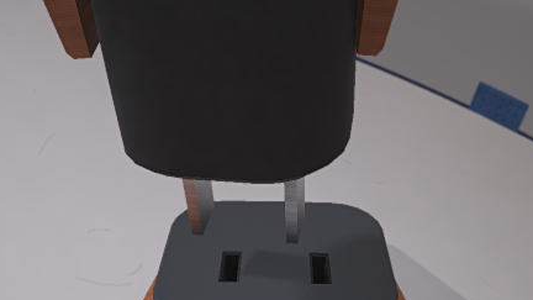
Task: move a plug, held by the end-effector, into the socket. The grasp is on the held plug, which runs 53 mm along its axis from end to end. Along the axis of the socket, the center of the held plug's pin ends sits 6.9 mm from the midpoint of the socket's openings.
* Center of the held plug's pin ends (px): (249, 225)
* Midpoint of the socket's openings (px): (275, 266)
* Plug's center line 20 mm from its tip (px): (237, 96)
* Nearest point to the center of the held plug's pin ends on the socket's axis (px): (276, 224)
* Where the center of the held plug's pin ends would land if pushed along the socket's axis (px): (249, 266)
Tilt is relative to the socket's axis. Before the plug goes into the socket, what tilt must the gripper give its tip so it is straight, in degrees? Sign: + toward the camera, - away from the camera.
+11°
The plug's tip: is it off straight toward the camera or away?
Away, by 11°.
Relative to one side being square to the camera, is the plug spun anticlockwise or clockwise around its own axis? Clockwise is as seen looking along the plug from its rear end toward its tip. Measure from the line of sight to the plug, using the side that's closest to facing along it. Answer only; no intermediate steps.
Clockwise
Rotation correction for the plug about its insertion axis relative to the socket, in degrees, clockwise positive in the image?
-10
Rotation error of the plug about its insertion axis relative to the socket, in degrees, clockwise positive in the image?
+10
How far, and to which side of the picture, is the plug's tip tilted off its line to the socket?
3° to the right
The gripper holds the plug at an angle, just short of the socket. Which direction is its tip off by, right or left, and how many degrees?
Right, 3 degrees
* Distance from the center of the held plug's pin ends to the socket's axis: 3.6 mm
